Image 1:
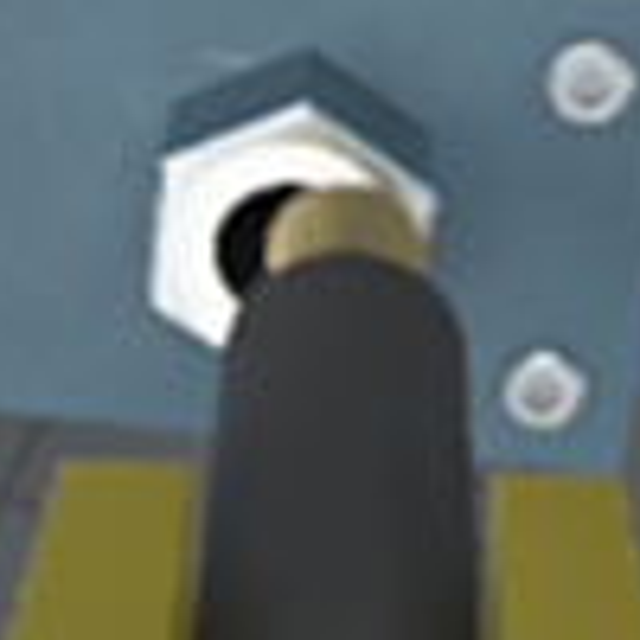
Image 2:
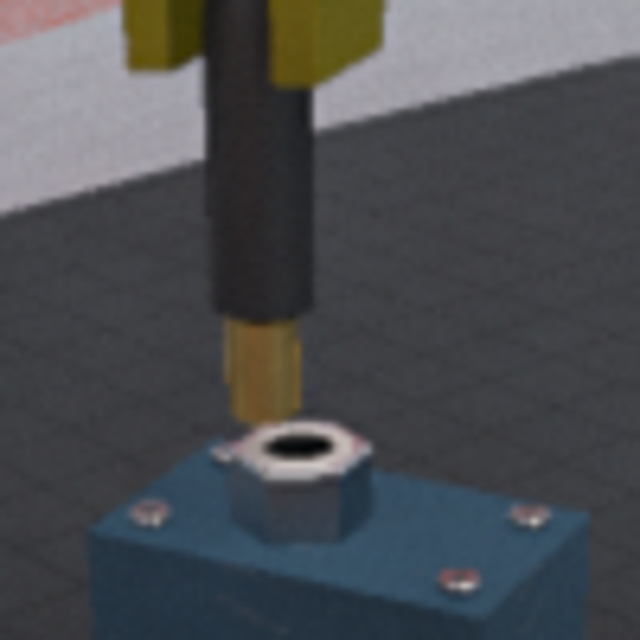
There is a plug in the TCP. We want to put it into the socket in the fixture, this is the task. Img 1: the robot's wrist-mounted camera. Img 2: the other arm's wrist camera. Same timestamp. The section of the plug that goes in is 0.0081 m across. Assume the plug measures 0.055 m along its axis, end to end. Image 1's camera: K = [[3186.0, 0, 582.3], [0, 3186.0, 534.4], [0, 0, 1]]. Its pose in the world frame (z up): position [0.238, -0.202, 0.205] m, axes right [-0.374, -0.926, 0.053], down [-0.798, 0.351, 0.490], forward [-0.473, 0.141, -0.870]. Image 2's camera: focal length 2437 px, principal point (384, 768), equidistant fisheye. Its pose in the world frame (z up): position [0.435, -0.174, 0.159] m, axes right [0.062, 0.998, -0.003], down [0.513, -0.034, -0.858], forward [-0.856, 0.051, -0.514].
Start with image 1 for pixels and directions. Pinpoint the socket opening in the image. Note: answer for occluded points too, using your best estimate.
(289, 252)
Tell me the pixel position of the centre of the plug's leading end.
(348, 243)
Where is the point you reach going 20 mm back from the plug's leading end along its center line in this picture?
(343, 419)
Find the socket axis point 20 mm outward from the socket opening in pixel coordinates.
(278, 422)
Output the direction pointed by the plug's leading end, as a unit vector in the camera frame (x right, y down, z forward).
[-0.05, -0.49, 0.87]
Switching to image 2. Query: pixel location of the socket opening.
(299, 446)
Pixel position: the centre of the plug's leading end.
(265, 417)
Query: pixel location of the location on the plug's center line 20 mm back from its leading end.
(261, 252)
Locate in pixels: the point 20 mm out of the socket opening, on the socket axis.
(296, 284)
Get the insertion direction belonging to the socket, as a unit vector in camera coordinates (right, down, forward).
[0.00, 0.86, 0.51]
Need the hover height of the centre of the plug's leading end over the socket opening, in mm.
4
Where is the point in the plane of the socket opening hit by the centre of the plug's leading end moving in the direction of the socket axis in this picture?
(266, 451)
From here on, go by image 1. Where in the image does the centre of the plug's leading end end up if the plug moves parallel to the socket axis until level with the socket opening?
(349, 210)
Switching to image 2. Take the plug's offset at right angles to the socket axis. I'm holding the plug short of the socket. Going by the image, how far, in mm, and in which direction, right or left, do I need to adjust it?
4 mm, right
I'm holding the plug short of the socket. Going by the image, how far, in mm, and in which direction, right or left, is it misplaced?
4 mm, left
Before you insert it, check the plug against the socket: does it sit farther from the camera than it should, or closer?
Closer
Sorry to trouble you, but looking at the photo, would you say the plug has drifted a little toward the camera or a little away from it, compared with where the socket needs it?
toward
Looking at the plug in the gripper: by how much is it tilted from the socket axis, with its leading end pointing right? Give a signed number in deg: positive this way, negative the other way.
0
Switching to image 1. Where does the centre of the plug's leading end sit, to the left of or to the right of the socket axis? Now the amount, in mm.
3 mm right
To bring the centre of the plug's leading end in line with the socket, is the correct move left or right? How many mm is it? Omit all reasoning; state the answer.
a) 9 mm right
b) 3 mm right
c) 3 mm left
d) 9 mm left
c
